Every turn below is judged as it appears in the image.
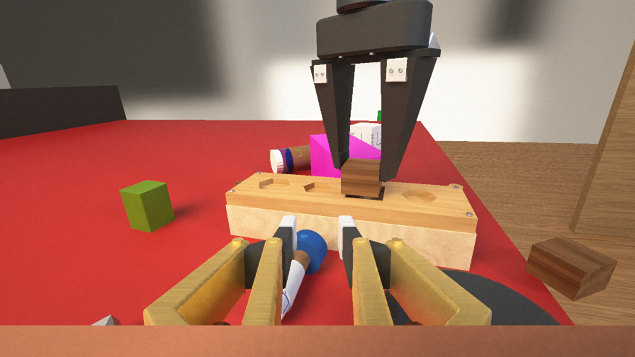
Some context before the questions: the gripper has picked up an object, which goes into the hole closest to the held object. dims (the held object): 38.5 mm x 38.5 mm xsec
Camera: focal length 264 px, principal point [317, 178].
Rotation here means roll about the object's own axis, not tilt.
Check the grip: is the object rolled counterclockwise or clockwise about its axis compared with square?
Counterclockwise
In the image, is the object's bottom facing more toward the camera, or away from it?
Away
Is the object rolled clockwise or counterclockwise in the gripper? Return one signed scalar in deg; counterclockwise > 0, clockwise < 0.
27.0
